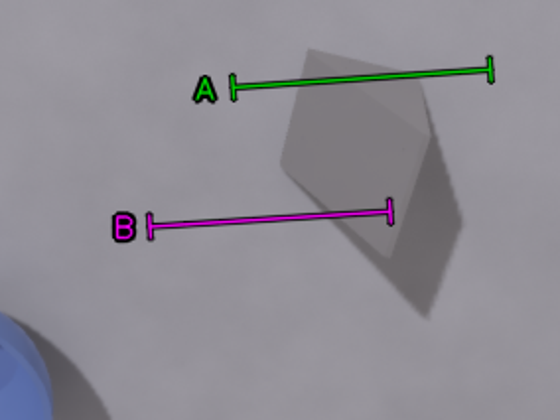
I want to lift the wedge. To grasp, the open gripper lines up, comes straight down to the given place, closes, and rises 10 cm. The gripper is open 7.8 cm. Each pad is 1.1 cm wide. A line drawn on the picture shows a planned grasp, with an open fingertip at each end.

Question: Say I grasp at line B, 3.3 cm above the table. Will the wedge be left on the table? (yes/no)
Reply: yes
